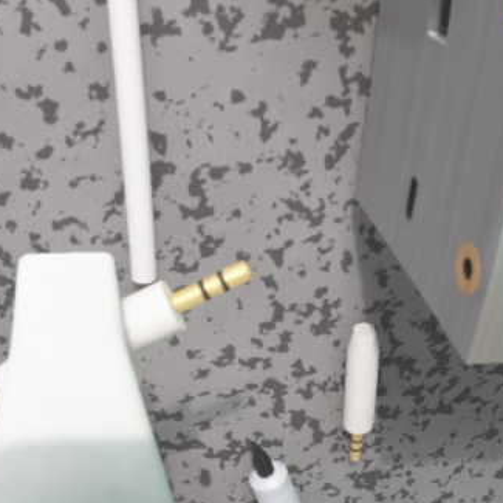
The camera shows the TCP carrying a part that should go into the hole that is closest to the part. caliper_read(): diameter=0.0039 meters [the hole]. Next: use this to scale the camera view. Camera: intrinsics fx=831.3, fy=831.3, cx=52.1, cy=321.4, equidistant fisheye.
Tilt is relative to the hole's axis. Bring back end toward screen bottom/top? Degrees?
Toward screen top, 24°

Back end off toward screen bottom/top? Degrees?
Toward screen bottom, 24°

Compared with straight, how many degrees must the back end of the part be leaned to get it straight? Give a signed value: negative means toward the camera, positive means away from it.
-17°

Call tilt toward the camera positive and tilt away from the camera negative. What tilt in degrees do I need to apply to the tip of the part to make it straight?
-17°
